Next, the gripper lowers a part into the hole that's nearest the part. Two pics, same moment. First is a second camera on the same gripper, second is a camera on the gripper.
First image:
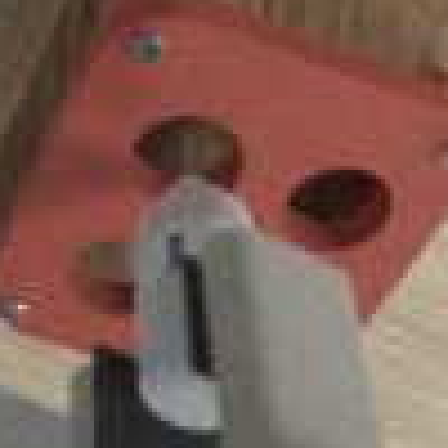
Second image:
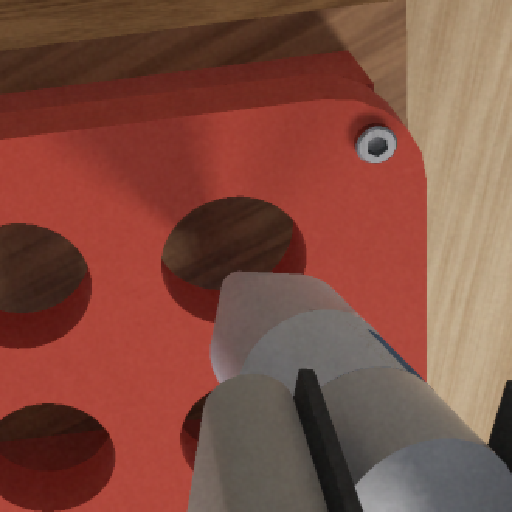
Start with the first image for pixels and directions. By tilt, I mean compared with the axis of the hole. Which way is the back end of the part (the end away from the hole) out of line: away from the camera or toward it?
Toward it
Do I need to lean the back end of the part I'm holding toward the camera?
No.
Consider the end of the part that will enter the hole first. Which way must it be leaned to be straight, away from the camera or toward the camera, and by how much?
Toward the camera, 11.4°
